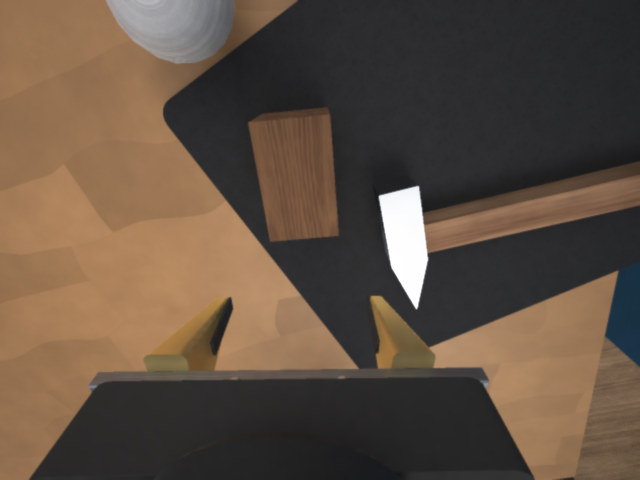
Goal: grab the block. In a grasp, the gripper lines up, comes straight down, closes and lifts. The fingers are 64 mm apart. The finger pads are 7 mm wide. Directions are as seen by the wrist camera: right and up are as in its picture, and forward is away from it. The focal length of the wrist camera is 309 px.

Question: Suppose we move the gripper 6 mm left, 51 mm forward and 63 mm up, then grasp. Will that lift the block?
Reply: No
